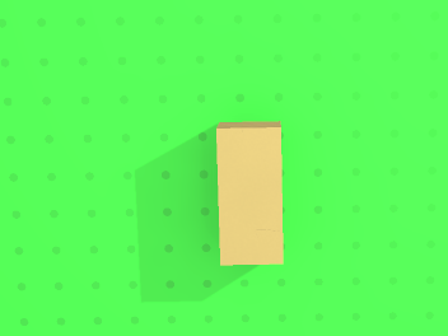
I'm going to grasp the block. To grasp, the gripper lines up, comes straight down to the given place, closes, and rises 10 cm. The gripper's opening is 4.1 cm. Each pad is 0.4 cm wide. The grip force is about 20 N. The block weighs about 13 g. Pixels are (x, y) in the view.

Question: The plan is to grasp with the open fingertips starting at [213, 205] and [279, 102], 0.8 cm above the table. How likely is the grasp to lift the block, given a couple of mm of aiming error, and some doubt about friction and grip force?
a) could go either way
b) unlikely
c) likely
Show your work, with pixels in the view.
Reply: Way in: clear.
The fingers overlap it by 0.7 cm from their tips.
They meet a corner or a slope.
That's too steep for friction to hold.
Answer: b
